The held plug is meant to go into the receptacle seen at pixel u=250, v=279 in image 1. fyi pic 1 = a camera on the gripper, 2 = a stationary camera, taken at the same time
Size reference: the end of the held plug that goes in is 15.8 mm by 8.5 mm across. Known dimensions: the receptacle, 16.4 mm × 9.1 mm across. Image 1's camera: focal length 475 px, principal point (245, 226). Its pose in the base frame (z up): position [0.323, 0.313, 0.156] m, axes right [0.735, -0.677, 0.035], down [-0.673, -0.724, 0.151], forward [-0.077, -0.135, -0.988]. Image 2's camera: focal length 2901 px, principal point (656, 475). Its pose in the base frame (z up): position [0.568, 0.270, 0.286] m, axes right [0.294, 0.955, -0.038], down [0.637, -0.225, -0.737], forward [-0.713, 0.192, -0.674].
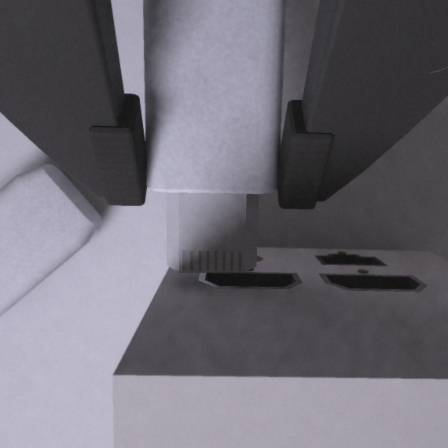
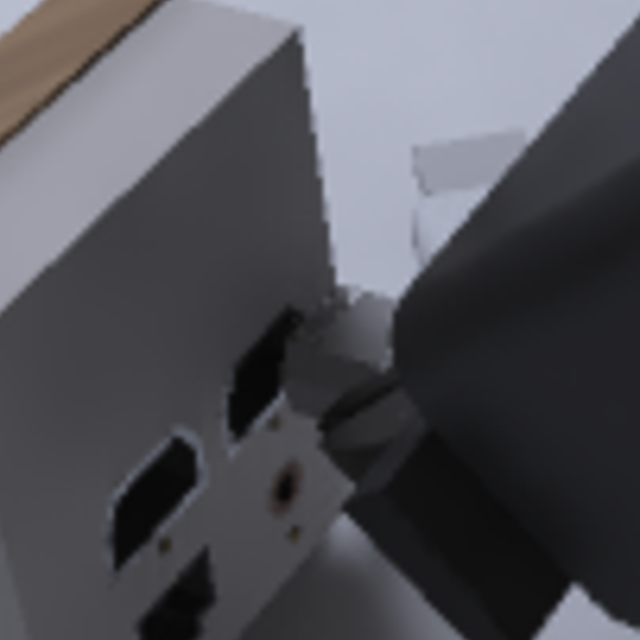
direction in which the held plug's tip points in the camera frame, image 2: [-0.88, -0.22, 0.41]

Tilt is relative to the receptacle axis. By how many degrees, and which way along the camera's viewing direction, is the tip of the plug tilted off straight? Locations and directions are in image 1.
4° away from the camera
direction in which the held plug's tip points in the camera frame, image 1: [-0.03, 0.97, 0.23]
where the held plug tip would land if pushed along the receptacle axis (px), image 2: (298, 335)
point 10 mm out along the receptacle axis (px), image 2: (340, 398)
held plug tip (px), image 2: (317, 341)

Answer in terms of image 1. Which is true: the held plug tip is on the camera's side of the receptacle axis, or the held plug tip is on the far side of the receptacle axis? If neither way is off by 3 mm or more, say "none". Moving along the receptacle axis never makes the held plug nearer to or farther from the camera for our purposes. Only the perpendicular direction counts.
none
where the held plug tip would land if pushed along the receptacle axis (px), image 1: (211, 279)
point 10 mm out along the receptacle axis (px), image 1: (252, 225)
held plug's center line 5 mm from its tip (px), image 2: (353, 350)
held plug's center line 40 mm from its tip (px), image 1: (215, 26)
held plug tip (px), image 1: (211, 265)
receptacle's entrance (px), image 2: (266, 374)
